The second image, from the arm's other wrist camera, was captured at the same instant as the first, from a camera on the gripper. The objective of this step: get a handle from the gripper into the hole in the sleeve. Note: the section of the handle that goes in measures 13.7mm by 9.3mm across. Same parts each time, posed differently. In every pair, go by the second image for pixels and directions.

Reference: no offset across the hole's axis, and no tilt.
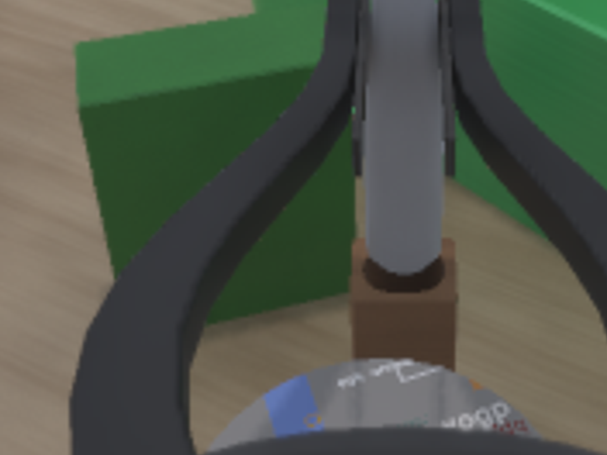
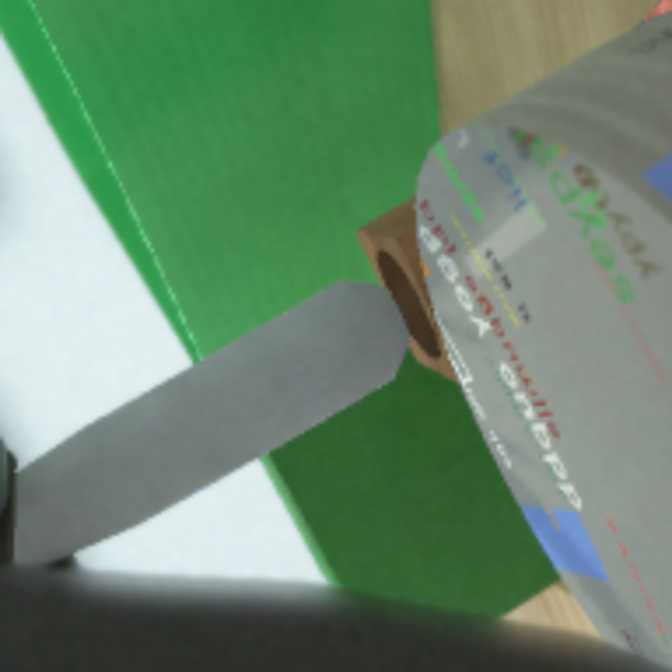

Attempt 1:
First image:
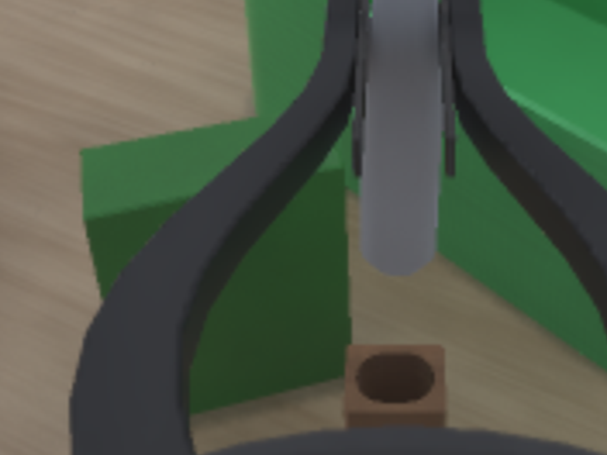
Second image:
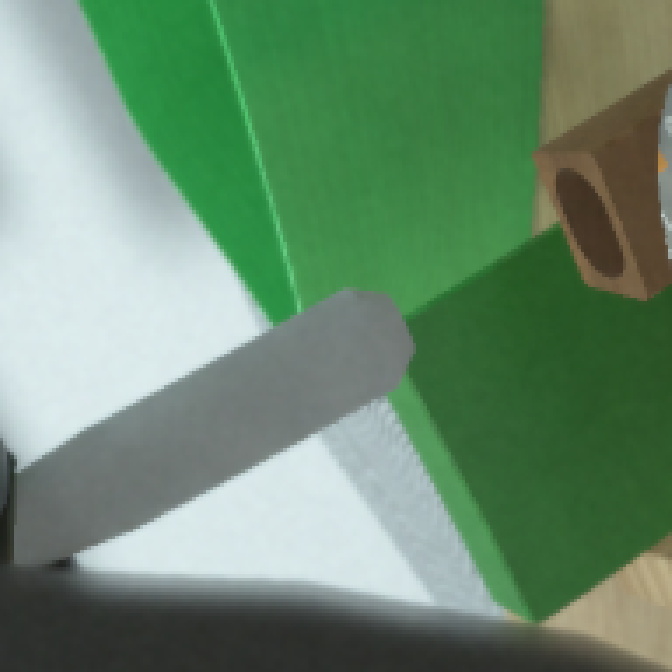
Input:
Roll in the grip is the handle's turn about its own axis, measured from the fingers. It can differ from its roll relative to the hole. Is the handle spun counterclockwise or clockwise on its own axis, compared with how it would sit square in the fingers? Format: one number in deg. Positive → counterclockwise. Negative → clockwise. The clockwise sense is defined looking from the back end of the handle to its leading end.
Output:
0
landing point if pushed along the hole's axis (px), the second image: (570, 217)
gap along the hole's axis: 27.1 mm

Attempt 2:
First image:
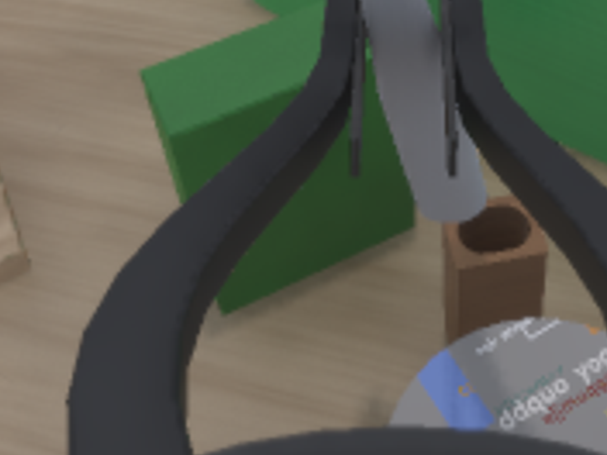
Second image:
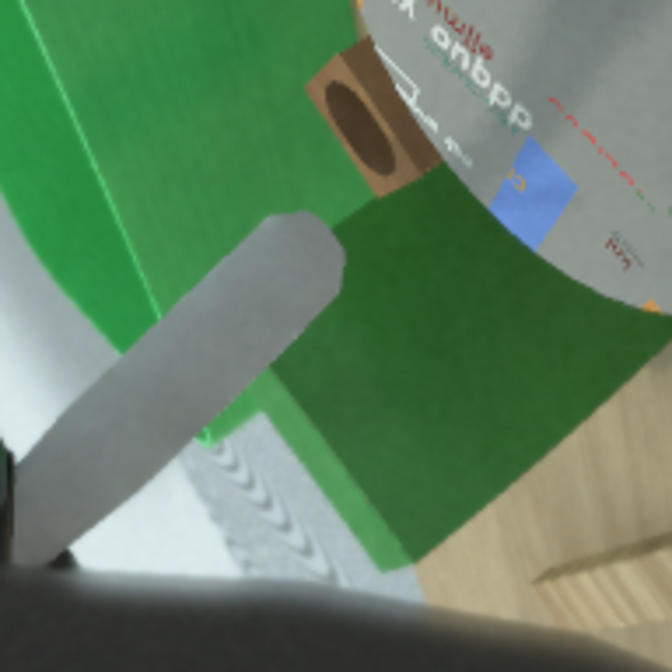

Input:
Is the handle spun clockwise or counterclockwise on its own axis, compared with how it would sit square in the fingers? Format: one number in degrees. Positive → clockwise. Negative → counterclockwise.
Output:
1
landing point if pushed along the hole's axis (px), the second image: (407, 177)
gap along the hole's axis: 15.2 mm

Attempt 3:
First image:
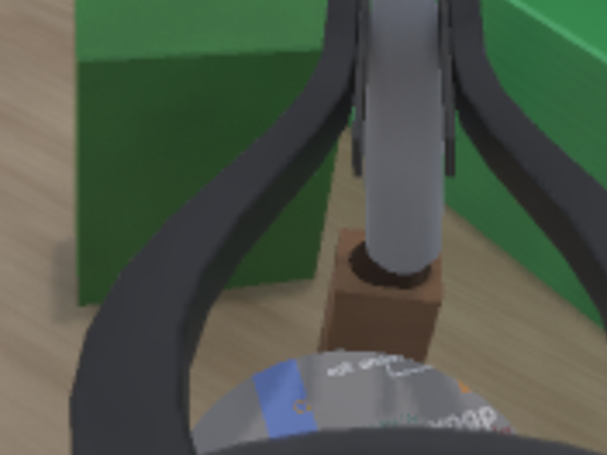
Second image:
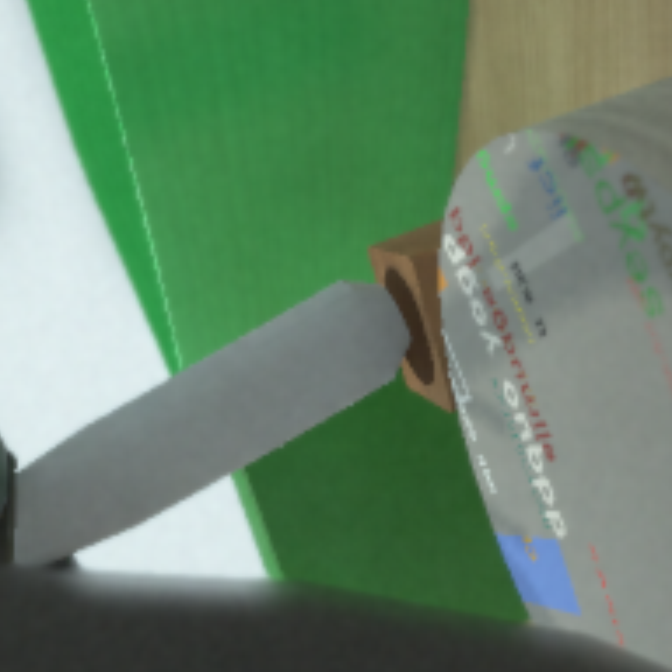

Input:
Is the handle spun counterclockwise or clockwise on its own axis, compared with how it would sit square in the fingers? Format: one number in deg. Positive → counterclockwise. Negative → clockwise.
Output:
0
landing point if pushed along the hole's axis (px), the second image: (404, 309)
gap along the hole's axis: 1.5 mm
